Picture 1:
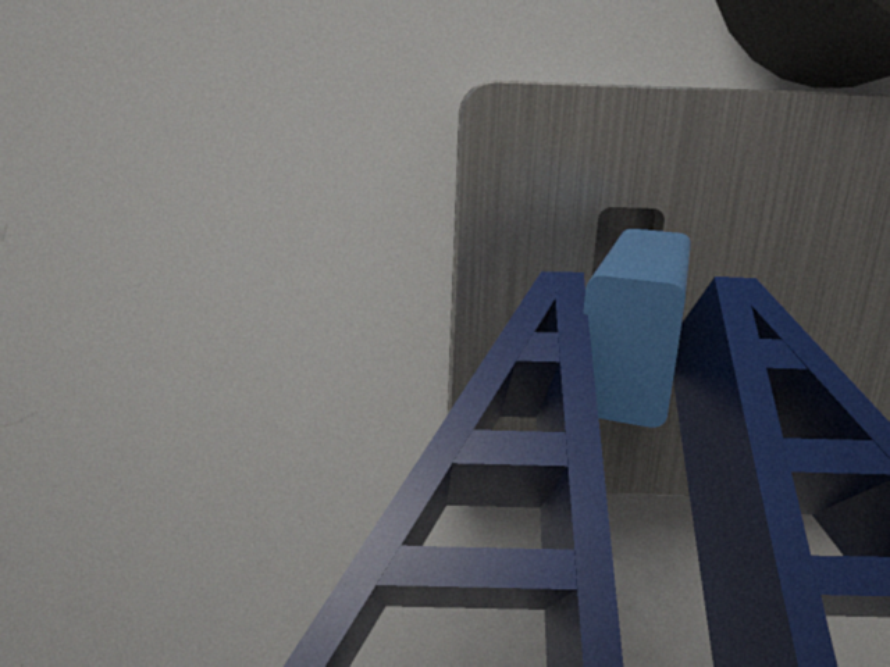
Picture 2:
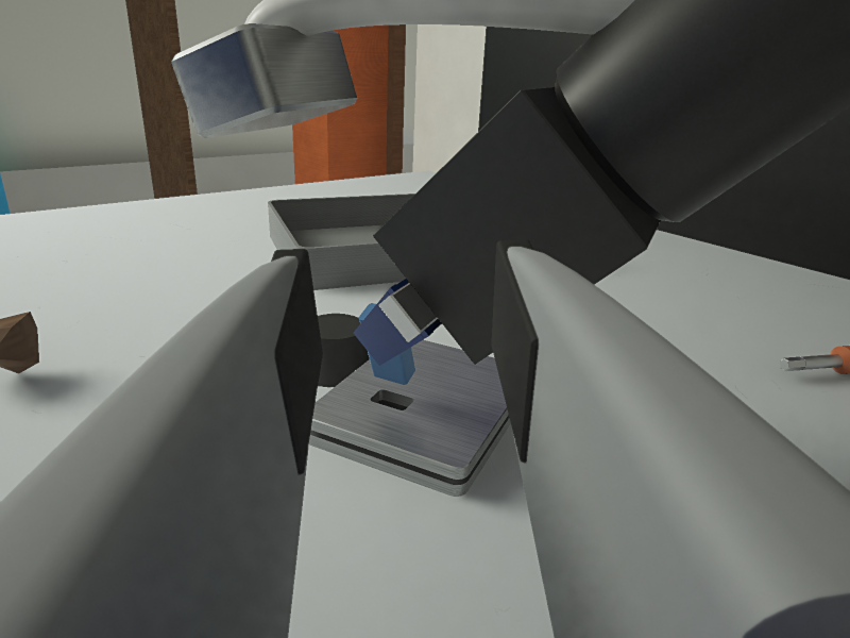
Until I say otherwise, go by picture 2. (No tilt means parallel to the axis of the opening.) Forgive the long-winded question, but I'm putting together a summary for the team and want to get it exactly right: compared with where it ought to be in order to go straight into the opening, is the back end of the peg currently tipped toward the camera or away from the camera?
Toward
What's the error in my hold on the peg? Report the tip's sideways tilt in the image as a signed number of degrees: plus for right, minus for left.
9°
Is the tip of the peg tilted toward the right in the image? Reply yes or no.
yes
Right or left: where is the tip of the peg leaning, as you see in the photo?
right
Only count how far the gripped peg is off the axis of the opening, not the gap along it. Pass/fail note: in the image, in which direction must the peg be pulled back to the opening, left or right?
Left
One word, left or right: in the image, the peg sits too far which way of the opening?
right
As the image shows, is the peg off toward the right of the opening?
Yes
